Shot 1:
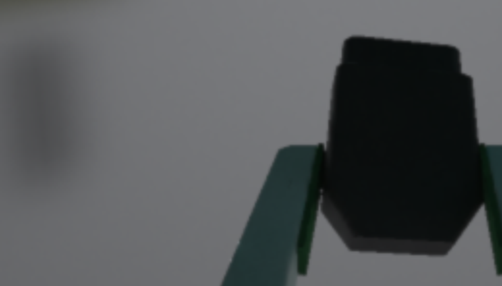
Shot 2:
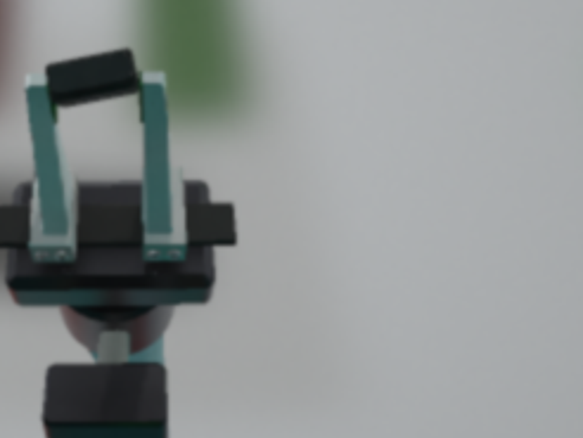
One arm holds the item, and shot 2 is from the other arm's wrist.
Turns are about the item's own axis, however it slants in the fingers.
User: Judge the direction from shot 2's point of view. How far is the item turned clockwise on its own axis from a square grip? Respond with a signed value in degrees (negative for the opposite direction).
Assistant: -11
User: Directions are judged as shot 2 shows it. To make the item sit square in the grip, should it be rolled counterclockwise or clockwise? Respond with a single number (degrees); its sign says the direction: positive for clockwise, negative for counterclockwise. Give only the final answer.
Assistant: 11
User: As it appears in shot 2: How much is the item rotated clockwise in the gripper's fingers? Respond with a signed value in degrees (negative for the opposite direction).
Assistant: -11
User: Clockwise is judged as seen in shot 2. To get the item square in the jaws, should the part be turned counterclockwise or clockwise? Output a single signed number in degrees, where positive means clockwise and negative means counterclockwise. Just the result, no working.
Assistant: 11
